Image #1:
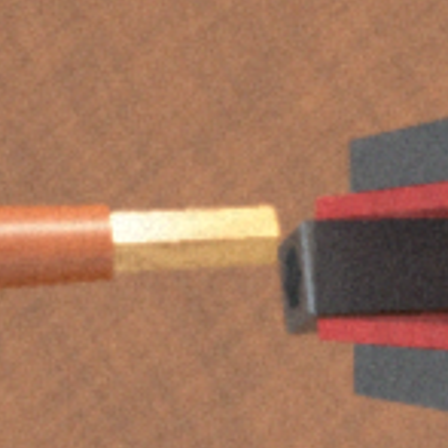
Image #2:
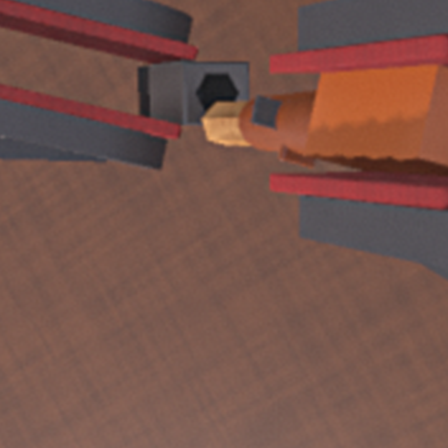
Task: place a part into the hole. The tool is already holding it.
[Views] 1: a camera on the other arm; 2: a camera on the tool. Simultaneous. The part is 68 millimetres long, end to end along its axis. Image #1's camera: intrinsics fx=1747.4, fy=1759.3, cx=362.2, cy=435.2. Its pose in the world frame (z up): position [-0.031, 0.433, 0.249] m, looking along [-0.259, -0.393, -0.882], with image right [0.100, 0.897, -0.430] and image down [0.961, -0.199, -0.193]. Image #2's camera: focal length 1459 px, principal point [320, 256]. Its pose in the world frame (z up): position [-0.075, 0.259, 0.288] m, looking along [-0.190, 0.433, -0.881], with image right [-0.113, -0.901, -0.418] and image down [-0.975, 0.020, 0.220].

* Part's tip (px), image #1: [272, 235]
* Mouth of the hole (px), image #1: [292, 278]
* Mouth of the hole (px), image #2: [217, 93]
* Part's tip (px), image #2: [221, 123]
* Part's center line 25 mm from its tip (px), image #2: [292, 123]
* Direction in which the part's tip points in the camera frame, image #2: [-0.43, -0.08, 0.90]
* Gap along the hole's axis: 1.6 mm
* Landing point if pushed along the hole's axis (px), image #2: [217, 123]
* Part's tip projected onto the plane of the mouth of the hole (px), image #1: [288, 234]
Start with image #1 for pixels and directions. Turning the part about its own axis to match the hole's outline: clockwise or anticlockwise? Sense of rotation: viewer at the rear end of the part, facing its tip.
Anticlockwise
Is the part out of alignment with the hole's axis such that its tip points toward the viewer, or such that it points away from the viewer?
Toward
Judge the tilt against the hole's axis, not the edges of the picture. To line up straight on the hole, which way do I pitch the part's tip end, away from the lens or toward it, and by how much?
Away from the lens, 2°
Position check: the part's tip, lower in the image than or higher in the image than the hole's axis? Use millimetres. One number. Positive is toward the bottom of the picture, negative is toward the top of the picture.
-4.2
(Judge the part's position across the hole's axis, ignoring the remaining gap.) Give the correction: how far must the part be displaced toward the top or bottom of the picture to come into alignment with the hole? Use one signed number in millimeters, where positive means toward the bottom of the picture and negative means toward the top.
+4.2 mm
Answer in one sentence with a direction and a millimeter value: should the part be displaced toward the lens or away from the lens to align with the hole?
It should be displaced 1.0 mm toward the lens.
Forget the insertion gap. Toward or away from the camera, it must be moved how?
Toward the camera
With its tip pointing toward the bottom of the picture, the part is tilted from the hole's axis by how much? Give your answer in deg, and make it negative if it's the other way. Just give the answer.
0
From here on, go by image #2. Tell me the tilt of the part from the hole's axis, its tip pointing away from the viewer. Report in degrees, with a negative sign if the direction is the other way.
-2
